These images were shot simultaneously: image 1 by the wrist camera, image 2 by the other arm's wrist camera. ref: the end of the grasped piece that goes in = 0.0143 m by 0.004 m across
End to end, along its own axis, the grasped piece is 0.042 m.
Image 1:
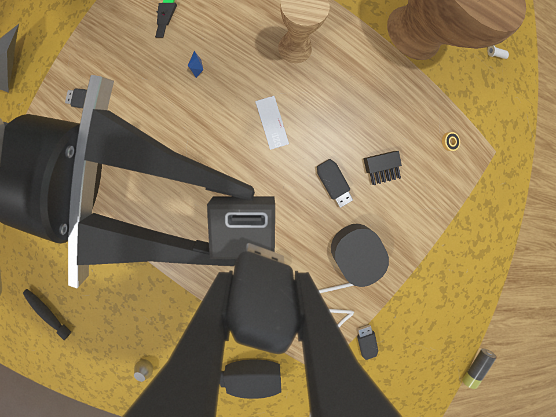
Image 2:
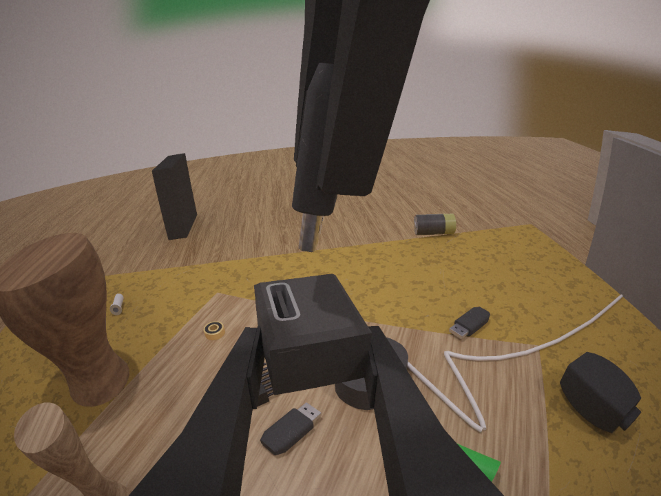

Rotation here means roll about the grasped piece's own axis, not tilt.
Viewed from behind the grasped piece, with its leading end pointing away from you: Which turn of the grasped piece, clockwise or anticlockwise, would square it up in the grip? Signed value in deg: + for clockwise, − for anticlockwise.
-22
